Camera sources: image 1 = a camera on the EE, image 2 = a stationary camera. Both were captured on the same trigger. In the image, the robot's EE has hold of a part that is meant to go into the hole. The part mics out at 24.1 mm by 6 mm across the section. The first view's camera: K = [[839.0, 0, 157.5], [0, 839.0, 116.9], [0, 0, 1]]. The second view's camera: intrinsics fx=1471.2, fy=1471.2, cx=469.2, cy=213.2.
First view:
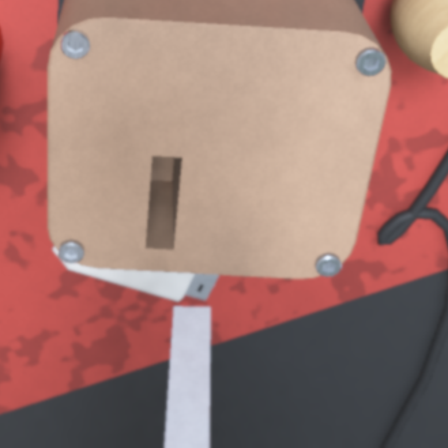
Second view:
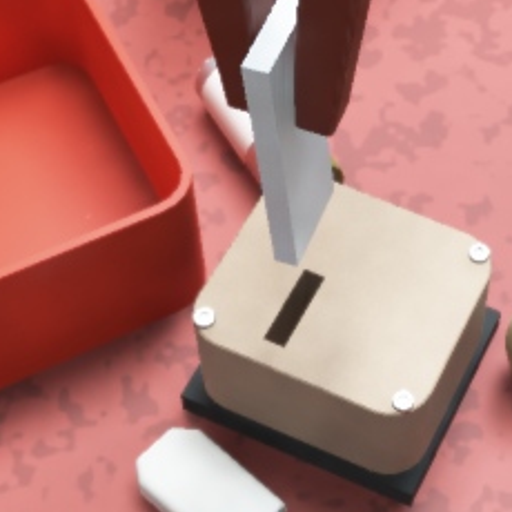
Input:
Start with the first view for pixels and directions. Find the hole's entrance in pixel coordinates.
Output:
(163, 204)
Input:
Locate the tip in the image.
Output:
(192, 359)
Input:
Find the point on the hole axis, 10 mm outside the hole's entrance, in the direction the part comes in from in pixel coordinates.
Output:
(163, 232)
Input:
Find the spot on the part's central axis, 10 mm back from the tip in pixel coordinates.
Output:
(191, 404)
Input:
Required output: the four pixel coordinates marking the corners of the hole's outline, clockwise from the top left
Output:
(152, 155), (182, 157), (173, 249), (145, 248)
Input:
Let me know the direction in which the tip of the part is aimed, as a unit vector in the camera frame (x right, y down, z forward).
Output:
[0.06, -0.48, 0.87]
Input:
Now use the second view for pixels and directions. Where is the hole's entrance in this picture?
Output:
(294, 307)
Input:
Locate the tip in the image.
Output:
(304, 225)
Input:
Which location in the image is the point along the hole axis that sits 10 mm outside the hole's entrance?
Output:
(293, 288)
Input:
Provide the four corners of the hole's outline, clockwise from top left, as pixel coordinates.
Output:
(304, 268), (325, 277), (284, 347), (262, 338)
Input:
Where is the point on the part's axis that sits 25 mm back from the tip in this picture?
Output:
(296, 162)
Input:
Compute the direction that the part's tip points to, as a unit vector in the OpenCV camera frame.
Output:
[-0.01, 0.59, 0.81]
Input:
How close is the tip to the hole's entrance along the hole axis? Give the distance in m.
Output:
0.0443 m
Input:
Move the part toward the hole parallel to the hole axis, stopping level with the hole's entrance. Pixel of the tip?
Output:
(308, 317)
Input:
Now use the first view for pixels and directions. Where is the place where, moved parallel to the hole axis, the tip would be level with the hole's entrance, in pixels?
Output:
(185, 210)
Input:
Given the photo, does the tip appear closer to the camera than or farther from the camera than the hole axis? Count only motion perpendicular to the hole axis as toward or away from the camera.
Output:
Farther
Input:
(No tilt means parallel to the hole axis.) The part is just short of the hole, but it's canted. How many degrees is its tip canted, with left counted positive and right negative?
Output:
-3.6°
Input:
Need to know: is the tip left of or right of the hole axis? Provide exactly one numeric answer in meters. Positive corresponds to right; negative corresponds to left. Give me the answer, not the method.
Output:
0.0047
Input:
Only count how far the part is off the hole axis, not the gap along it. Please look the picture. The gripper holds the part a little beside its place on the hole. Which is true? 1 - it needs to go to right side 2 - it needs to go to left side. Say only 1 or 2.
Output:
2
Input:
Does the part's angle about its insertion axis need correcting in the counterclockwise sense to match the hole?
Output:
No.
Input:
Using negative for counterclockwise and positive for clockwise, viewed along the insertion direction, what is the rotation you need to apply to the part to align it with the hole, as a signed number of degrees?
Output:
+5.2°
